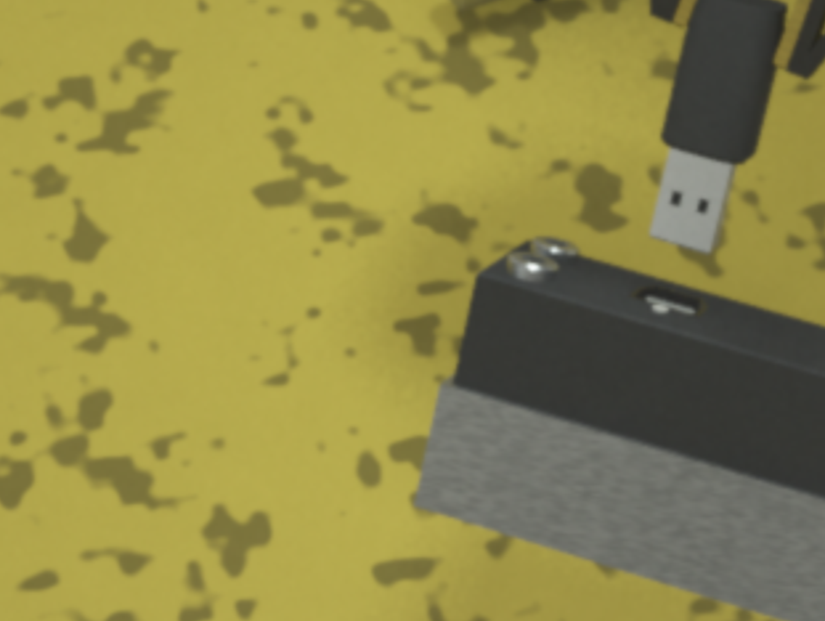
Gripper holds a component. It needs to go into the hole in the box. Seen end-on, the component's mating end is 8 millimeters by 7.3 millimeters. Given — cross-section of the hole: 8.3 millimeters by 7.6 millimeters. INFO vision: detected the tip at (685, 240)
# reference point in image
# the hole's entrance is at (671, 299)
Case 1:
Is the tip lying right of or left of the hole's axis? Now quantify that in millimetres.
Left, 0.1 mm

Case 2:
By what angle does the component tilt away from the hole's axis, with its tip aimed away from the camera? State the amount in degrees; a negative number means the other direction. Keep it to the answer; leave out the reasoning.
0

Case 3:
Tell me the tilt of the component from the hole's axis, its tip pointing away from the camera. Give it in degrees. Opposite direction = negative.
0

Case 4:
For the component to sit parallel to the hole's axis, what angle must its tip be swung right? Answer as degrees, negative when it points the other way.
0

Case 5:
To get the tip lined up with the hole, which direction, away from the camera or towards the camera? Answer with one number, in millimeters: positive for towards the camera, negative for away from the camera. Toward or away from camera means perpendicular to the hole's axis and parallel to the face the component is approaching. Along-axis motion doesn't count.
0.0

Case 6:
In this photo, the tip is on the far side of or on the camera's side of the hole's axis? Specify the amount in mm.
0.0 mm

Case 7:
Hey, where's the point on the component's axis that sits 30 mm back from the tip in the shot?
(742, 7)

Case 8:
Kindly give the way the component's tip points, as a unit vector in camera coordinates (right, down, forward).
[-0.22, 0.91, 0.34]

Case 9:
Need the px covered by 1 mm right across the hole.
7.8

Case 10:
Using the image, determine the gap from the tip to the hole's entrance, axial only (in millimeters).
8.0 mm

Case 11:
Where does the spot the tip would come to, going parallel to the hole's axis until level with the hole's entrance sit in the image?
(670, 299)

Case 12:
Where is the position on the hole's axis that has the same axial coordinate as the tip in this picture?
(686, 240)

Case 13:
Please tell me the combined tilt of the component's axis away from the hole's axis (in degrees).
0°
